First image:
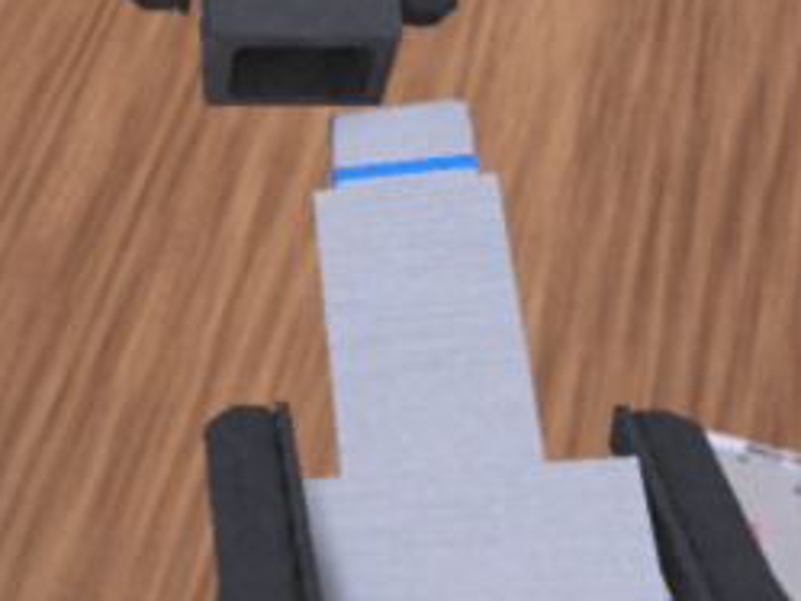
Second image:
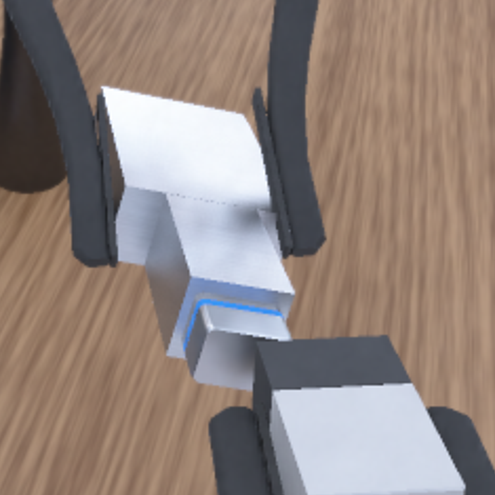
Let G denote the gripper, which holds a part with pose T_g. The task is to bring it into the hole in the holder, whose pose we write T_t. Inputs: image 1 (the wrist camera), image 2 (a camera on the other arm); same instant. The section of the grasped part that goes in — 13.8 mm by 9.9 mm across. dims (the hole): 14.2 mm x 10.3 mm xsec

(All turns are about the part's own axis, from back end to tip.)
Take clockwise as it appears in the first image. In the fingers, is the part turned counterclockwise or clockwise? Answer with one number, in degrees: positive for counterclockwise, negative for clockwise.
15

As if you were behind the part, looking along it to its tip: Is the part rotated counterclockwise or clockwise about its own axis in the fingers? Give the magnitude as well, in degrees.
counterclockwise, 15°
